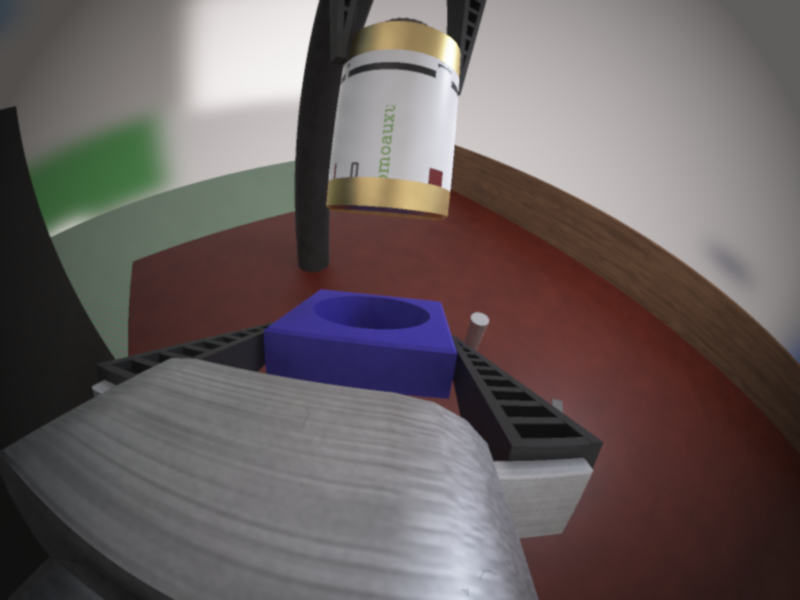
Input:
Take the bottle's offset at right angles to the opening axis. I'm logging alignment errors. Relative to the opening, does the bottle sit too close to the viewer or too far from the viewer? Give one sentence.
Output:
It sits too close to the viewer.

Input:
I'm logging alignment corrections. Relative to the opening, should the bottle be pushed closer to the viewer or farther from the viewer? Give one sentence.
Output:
It should be pushed farther from the viewer.

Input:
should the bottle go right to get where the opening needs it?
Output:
no
